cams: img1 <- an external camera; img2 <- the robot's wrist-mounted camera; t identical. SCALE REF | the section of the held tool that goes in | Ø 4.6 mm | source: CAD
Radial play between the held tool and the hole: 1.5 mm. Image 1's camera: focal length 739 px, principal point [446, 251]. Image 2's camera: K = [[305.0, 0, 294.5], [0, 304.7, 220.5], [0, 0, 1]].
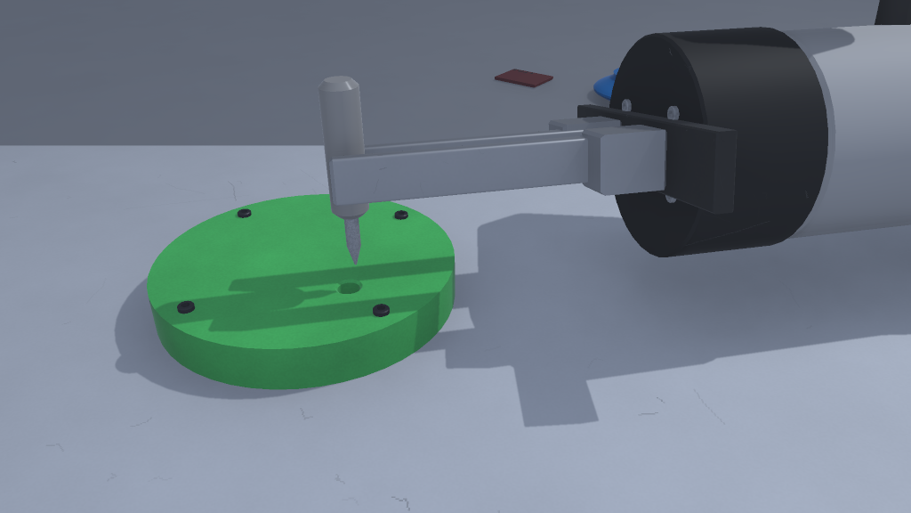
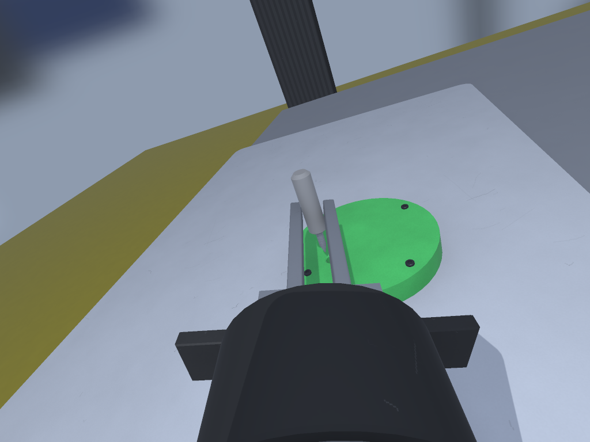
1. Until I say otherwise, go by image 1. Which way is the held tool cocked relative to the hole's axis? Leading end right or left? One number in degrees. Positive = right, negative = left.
1
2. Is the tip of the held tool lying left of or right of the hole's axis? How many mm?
3 mm right
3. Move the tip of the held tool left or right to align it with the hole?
left
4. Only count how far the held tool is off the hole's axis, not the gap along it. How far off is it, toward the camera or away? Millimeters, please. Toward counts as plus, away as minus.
+1 mm
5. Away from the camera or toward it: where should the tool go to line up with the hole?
Away from it
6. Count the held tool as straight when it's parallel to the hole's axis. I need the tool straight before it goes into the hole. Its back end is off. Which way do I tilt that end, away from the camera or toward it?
Toward the camera.
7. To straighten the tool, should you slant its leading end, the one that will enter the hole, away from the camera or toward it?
away
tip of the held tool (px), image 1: [355, 264]
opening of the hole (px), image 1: [348, 286]
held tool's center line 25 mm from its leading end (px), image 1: [348, 193]
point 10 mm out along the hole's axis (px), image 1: [346, 260]
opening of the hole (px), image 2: [331, 258]
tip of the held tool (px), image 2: [325, 251]
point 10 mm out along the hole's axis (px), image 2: [326, 247]
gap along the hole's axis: 9 mm
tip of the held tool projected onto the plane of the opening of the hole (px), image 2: [329, 261]
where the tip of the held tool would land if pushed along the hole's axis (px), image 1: [357, 288]
